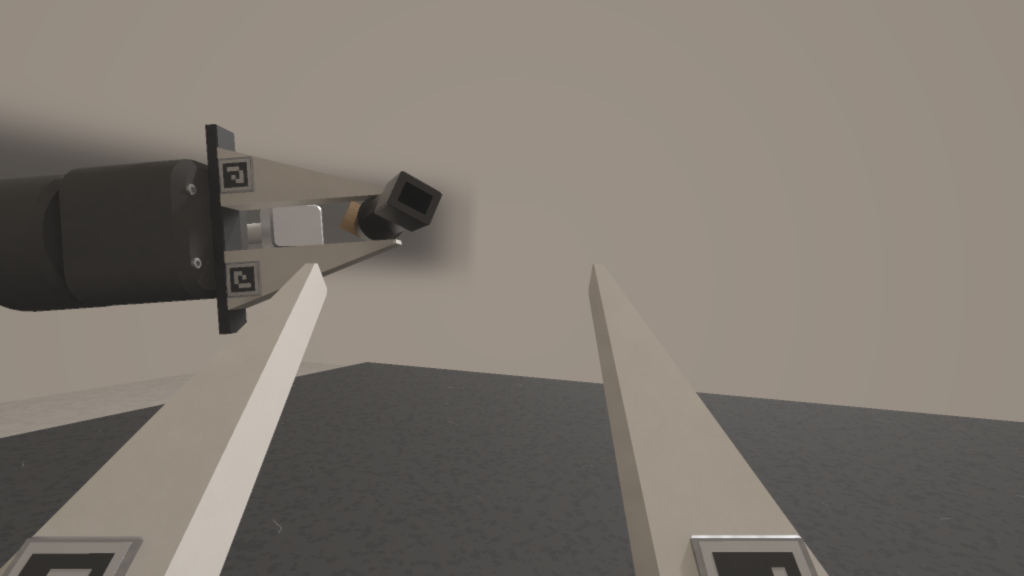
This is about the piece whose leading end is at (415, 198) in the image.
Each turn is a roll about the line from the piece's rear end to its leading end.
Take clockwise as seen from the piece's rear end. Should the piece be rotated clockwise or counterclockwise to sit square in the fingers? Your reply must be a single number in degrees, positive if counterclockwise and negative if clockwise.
-27
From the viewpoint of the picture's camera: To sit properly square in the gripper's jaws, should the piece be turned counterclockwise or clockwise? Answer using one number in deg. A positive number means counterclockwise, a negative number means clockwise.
27
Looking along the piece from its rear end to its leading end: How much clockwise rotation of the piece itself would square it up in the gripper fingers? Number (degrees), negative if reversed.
27
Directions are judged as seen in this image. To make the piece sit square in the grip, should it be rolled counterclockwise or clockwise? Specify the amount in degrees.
counterclockwise, 27 deg
